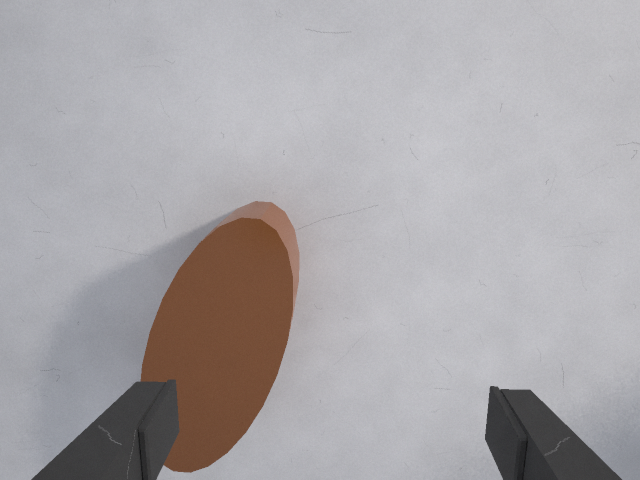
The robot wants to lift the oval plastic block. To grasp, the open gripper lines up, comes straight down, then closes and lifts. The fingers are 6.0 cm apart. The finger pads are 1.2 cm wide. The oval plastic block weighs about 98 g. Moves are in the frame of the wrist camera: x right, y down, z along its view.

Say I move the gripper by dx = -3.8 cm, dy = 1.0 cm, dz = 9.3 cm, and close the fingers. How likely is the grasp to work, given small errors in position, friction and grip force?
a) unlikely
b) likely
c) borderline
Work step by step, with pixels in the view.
Open fingertips: (144, 353) and (304, 356)
Their height above the table: 1.6 cm
Way in: clear.
The fingers overlap it by 1.5 cm from their tips.
Width at the pads: 4.8 cm
Once gripped, the pads press on it about 10° from head-on.
Weight: about 98 g
Center of mass: (223, 335), 0.8 cm horizontally from the middle of where it's gripped
The pads can hold that.
Answer: b

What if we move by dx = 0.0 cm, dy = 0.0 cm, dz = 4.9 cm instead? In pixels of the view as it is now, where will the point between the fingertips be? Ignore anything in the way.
(327, 354)

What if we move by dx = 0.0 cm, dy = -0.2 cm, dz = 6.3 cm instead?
(326, 337)
